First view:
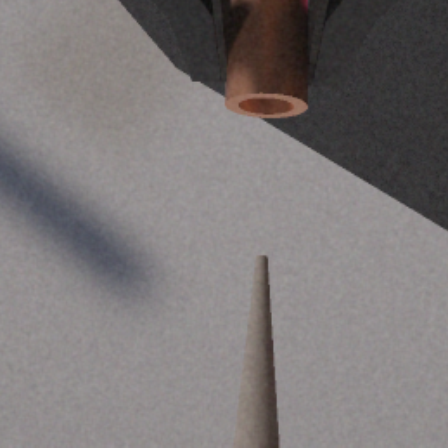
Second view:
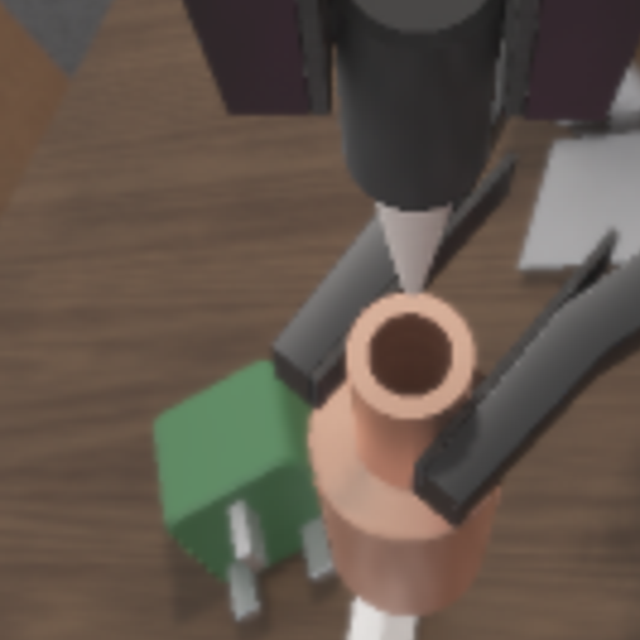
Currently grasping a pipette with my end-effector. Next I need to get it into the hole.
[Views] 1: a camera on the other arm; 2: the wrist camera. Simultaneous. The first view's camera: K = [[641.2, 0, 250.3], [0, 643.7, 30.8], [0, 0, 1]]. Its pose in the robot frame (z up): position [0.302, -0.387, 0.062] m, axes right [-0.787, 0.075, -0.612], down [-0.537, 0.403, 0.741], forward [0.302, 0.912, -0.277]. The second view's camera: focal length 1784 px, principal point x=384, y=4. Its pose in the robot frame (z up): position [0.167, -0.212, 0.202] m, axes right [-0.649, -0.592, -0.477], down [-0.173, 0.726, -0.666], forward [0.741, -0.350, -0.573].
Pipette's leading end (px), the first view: x=261, y=255
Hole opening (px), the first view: x=266, y=106
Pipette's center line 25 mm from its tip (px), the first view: x=257, y=412
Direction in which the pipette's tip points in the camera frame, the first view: [0.04, -0.91, 0.40]
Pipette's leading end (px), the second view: x=412, y=288
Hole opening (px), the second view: x=410, y=354
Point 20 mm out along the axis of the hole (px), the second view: x=410, y=311
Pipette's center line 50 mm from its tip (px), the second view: x=415, y=125
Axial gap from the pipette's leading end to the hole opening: 28.6 mm
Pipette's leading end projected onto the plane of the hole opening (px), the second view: x=411, y=353
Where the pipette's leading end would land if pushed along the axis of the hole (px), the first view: x=266, y=105

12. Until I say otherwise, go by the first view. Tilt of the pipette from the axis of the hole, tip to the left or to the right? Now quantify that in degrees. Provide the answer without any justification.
0°

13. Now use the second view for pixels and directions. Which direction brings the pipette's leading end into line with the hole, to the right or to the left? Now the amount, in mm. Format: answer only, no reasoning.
Left, 0.2 mm
